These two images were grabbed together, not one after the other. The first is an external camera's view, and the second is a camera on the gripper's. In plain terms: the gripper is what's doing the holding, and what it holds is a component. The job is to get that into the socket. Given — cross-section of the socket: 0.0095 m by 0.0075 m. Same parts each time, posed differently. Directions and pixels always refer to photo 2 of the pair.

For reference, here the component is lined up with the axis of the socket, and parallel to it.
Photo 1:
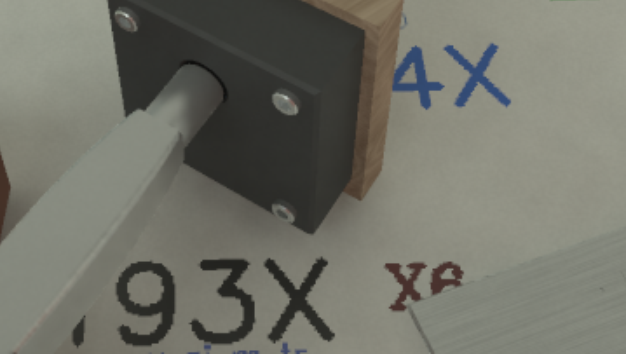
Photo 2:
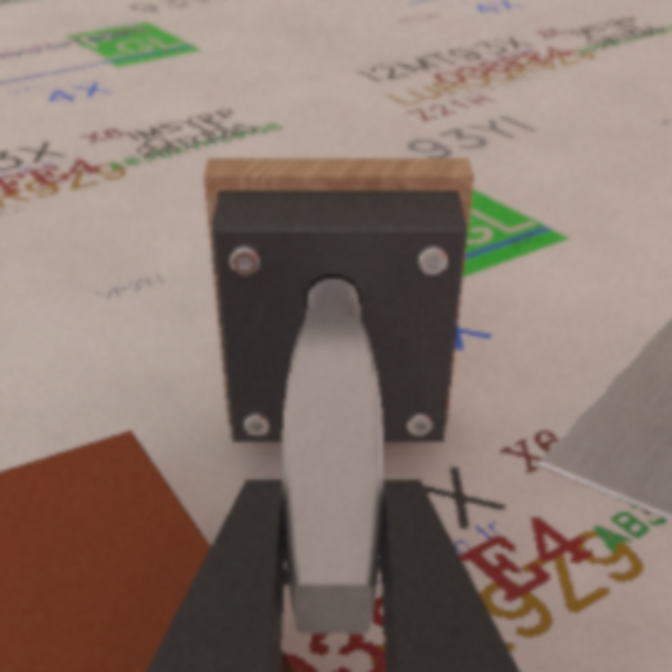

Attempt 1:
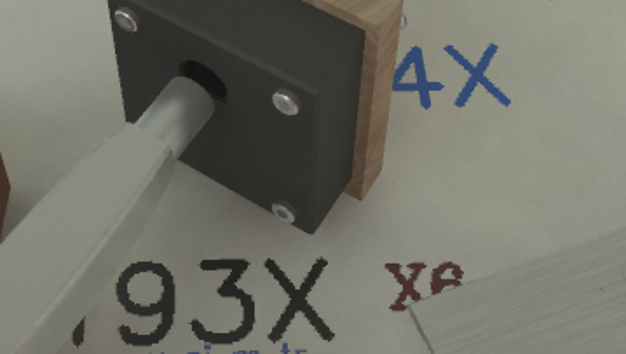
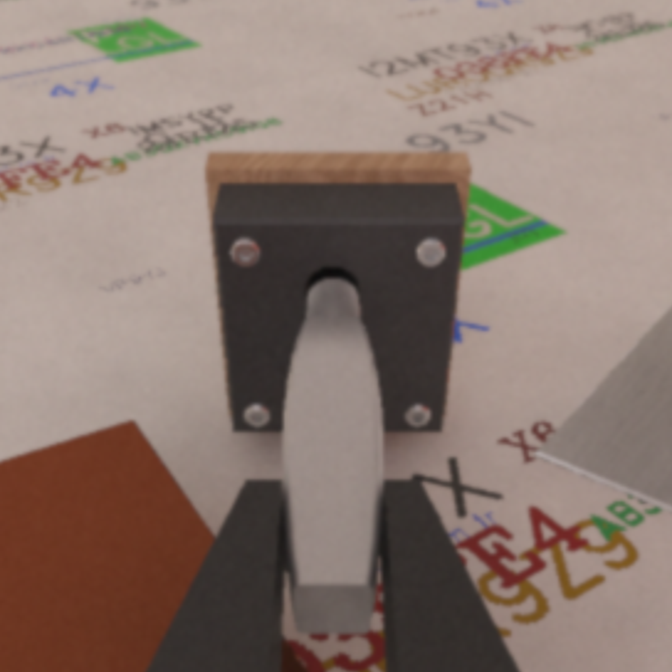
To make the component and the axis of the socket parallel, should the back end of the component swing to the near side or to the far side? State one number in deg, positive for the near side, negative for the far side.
-0.2

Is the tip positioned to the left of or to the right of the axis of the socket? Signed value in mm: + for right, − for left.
0.1

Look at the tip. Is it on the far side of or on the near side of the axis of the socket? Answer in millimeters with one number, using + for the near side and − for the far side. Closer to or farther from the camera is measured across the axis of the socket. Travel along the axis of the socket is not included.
0.0

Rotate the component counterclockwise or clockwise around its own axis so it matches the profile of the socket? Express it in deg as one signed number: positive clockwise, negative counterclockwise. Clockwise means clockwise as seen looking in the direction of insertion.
0.0

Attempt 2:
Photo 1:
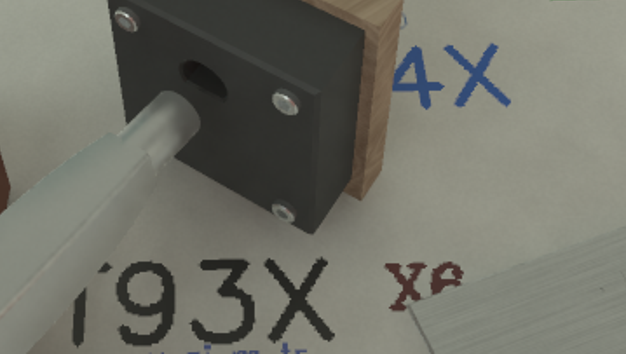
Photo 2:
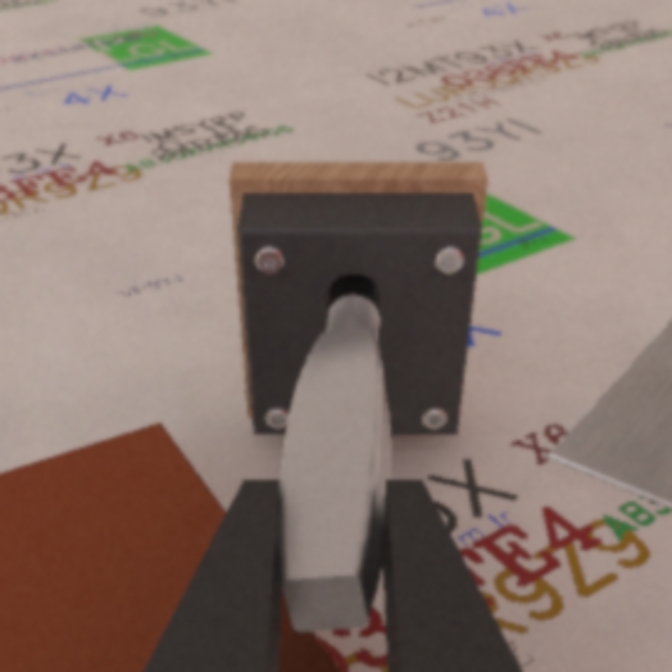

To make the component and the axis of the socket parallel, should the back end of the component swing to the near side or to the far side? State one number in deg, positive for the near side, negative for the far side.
-3.5

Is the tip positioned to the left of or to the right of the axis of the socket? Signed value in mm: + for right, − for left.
0.0

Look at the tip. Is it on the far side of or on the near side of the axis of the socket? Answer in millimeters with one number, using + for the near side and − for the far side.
-0.1

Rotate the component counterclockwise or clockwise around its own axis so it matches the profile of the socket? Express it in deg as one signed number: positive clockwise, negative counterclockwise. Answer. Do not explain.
9.3
